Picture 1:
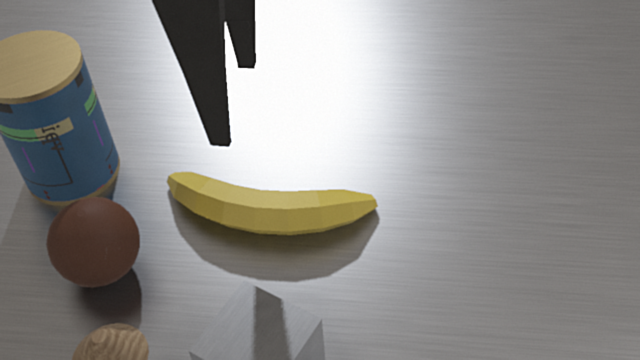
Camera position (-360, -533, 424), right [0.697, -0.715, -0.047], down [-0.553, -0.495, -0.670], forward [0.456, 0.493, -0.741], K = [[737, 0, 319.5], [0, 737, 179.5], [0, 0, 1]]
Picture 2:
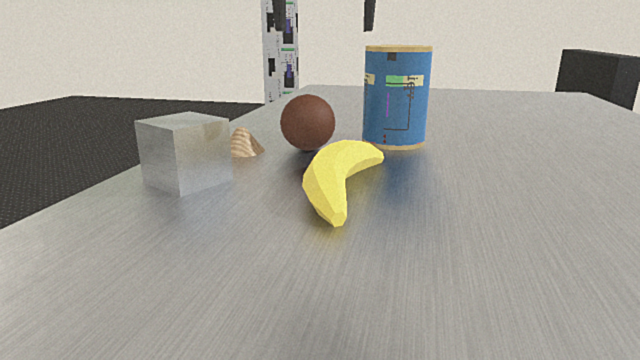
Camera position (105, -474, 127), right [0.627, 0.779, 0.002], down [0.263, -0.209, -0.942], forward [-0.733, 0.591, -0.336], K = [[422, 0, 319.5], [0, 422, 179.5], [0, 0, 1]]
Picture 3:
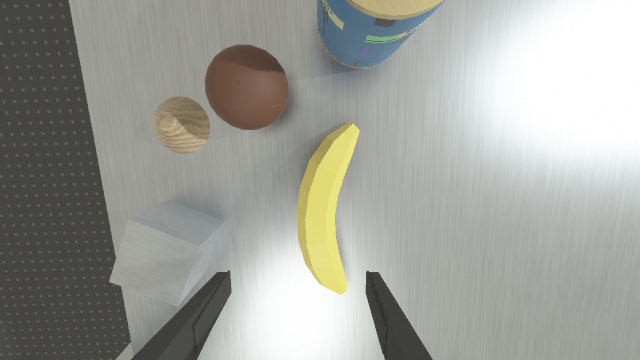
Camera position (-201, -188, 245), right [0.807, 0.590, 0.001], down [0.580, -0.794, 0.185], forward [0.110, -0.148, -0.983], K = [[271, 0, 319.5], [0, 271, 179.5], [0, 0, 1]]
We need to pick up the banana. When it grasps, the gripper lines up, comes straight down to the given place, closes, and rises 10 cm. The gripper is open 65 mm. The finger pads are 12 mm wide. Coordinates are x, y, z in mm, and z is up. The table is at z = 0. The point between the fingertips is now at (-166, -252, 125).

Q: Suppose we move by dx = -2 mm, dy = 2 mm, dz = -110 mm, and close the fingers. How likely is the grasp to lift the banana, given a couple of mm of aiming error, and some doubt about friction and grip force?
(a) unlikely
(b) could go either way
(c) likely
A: b

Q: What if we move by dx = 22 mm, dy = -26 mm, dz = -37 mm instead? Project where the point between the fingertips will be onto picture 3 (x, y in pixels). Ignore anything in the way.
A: (307, 297)

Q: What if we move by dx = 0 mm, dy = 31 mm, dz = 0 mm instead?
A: (336, 232)
